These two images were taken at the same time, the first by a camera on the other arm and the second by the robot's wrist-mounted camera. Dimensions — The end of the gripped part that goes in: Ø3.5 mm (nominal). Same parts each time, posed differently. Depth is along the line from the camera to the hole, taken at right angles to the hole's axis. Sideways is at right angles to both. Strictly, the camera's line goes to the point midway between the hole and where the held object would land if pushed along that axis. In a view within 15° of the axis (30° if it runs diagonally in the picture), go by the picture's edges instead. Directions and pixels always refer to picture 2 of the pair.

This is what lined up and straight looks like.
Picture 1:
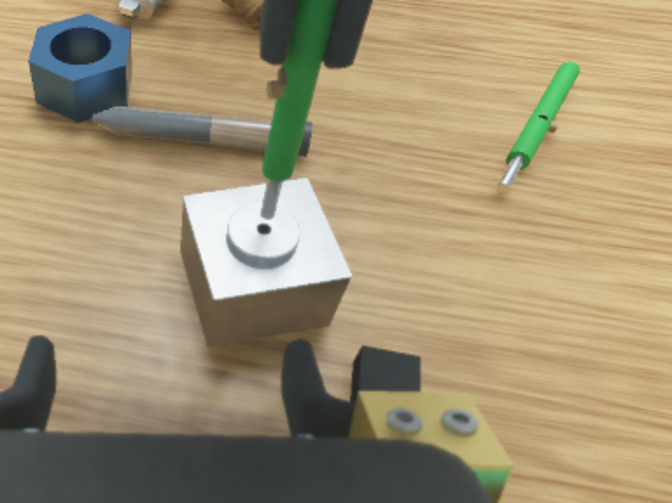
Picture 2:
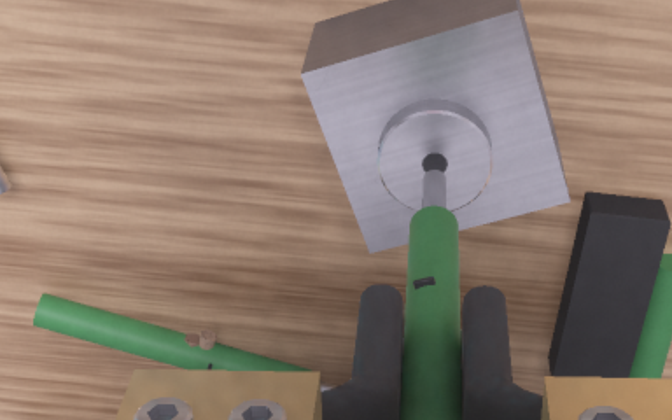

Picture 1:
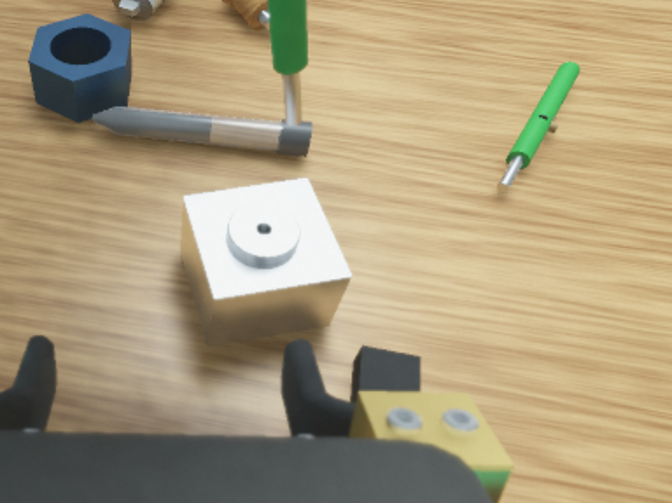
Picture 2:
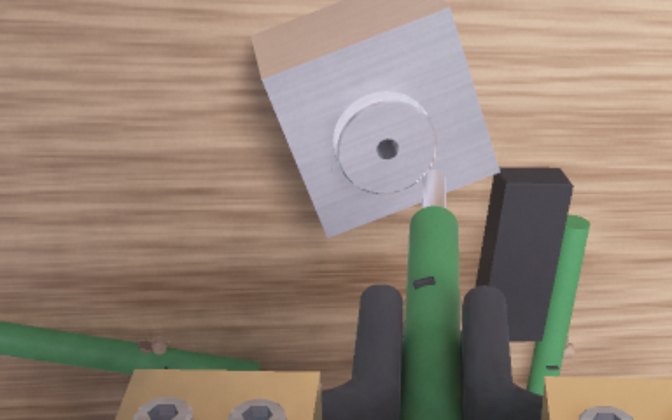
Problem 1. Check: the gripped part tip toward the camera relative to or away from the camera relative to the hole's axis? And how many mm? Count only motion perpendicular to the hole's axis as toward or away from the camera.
Toward, 6 mm
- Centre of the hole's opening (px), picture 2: (387, 149)
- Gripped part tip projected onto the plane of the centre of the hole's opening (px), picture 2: (399, 110)
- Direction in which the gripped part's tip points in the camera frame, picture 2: [0.04, -0.52, 0.85]

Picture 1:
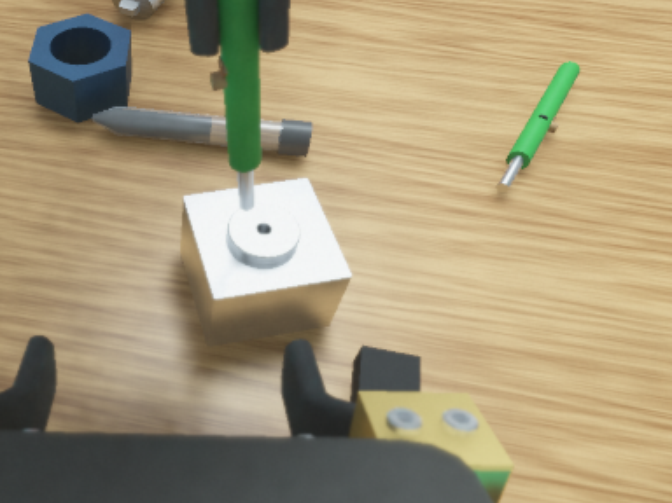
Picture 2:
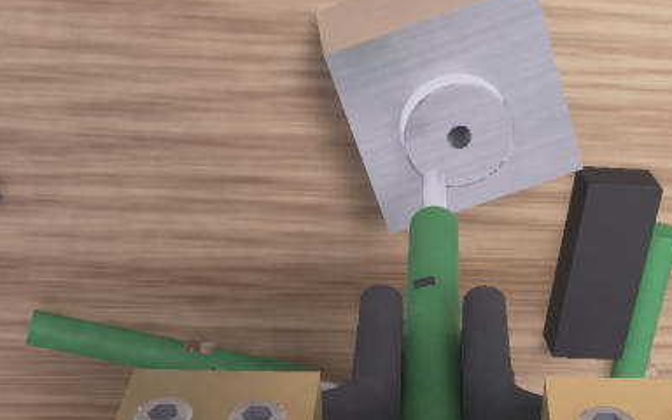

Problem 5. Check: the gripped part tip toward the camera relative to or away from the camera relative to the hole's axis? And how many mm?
0 mm
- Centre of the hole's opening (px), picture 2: (459, 137)
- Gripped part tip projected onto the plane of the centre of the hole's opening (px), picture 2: (425, 152)
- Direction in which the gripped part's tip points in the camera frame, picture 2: [0.04, -0.52, 0.85]

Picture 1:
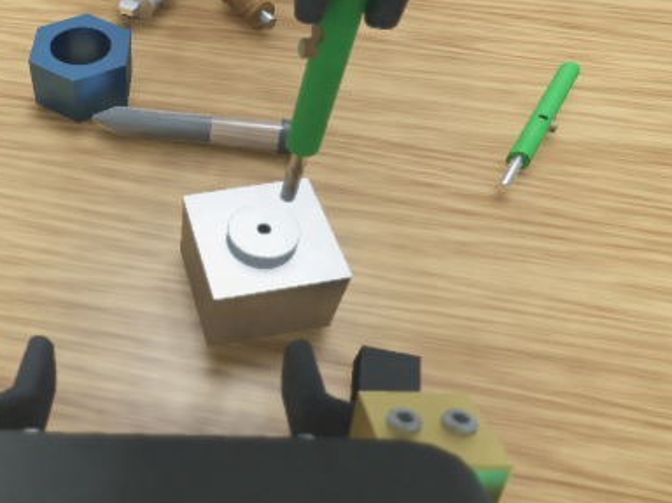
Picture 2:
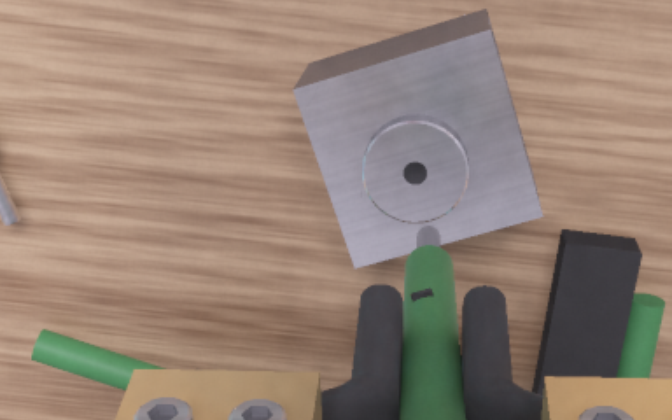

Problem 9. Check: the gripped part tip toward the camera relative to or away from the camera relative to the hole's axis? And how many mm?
Away, 5 mm

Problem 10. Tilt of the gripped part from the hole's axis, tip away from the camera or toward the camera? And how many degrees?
Away, 2°
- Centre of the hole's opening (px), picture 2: (415, 173)
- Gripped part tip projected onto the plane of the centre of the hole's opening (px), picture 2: (430, 202)
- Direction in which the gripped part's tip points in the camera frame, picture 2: [0.03, -0.32, 0.95]
